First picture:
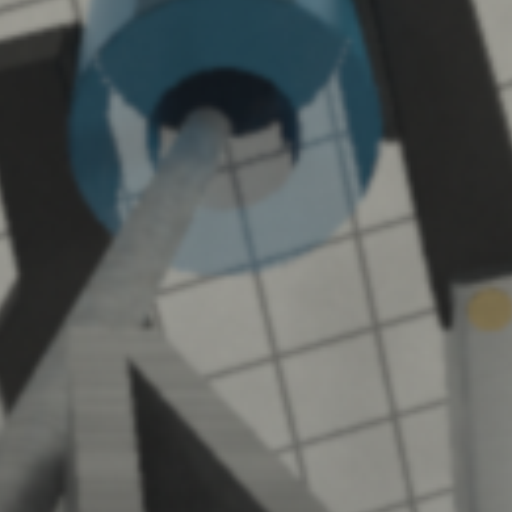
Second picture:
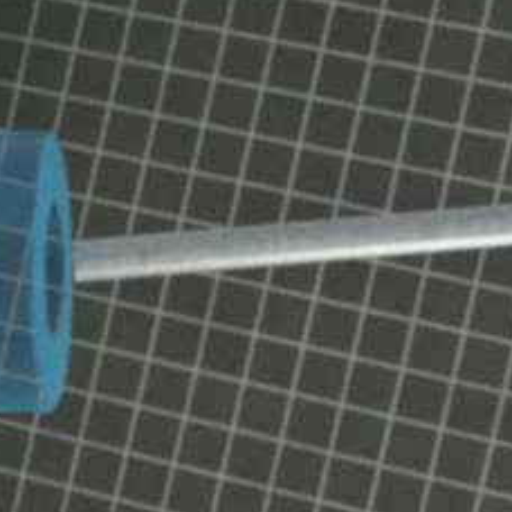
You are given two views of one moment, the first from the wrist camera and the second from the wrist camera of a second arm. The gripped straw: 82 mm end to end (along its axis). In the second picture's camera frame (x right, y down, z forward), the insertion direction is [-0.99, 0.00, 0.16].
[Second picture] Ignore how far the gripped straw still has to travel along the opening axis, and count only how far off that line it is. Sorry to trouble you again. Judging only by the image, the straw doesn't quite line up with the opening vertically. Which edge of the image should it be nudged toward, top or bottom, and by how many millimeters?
Bottom, 1.0 mm

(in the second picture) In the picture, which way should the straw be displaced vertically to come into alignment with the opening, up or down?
Down

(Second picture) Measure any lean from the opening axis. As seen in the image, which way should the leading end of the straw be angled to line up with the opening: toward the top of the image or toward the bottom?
top

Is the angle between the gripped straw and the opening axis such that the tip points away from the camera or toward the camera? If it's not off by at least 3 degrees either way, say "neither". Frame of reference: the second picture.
toward

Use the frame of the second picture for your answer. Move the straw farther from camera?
No
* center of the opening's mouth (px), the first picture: (223, 140)
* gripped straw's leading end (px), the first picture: (206, 131)
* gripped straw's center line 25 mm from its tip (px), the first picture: (164, 212)
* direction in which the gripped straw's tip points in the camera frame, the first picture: [0.22, -0.29, 0.93]
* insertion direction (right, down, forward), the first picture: [0.09, -0.45, 0.89]
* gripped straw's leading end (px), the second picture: (73, 261)
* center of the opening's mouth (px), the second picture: (55, 271)
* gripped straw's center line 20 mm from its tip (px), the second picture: (275, 244)
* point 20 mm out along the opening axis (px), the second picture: (268, 271)
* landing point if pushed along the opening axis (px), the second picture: (57, 261)
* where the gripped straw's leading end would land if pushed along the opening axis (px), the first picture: (206, 124)
